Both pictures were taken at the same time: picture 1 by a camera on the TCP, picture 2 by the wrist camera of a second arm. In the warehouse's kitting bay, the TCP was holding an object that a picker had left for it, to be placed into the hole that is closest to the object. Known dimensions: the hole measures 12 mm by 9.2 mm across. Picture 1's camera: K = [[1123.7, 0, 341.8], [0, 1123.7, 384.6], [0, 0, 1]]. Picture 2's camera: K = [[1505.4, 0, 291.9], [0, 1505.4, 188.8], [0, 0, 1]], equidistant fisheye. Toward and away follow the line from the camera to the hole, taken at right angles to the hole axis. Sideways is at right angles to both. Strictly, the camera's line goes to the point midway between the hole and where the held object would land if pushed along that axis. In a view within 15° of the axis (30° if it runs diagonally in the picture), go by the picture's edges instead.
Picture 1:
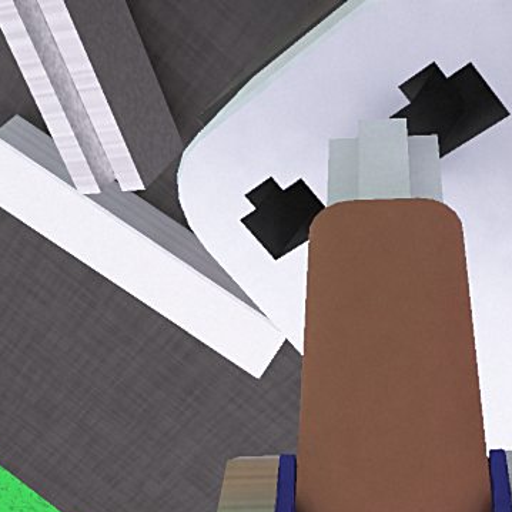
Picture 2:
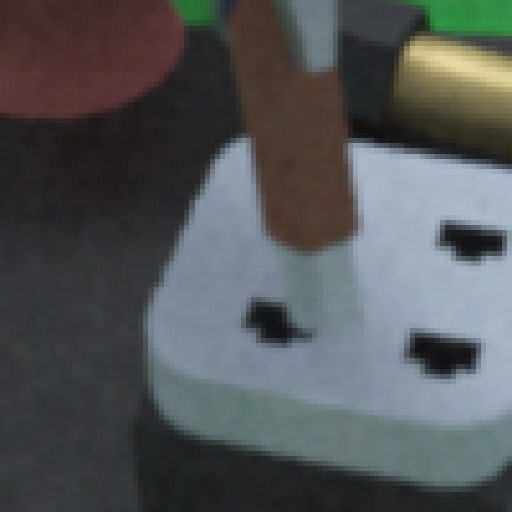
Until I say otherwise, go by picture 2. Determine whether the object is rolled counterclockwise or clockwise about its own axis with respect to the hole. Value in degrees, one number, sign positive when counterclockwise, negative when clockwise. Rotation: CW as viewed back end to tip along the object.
-41.0
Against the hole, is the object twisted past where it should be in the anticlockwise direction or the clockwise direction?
clockwise
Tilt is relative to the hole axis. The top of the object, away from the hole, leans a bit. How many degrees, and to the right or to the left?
9.0° to the left
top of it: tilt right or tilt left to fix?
right
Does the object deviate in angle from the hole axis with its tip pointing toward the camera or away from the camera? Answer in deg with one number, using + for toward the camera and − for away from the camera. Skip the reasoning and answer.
19.6
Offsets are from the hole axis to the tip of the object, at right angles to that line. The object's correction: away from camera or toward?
Away from the camera.
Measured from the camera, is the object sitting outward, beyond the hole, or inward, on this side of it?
Inward
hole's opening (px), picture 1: (448, 116)
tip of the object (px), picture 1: (383, 161)
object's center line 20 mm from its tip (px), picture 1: (387, 279)
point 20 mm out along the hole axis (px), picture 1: (383, 214)
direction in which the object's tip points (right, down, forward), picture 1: [0.01, -0.71, 0.71]
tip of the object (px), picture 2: (327, 316)
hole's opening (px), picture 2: (281, 319)
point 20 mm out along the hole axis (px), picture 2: (280, 232)
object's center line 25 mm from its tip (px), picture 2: (303, 173)
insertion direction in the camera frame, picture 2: [0.00, 0.73, 0.68]
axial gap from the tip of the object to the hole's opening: 3.6 mm
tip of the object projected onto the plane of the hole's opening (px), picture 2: (326, 330)
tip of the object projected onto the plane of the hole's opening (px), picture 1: (394, 145)
